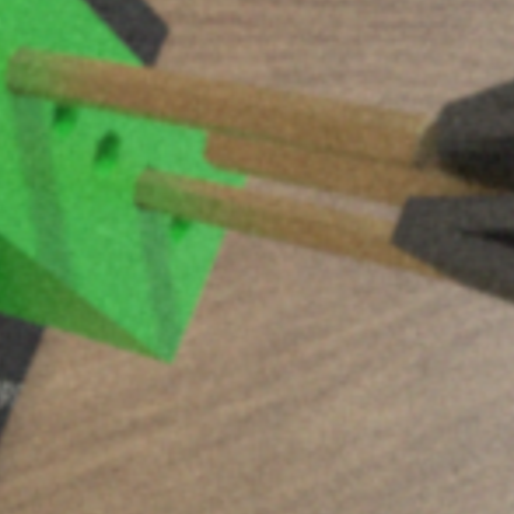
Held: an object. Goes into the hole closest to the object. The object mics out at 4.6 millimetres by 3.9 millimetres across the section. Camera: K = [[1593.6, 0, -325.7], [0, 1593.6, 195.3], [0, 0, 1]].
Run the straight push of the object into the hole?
Yes. It's lined up and straight, so push it straight in.
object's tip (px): [213, 144]
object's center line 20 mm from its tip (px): [439, 188]
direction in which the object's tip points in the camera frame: [-0.68, -0.20, 0.70]
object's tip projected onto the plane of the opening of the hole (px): [65, 114]
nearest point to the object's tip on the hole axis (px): [214, 143]
